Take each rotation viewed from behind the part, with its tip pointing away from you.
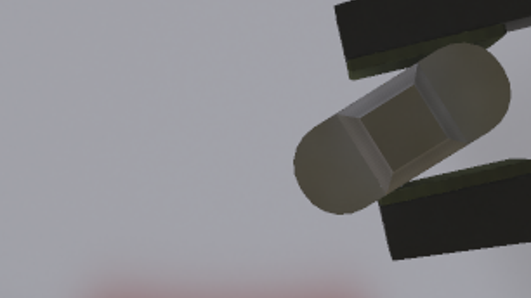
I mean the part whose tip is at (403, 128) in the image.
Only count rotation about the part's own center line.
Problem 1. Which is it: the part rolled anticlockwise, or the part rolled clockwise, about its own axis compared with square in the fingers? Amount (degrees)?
clockwise, 19°
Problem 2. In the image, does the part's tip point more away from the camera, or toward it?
toward
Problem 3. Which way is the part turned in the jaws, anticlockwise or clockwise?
clockwise
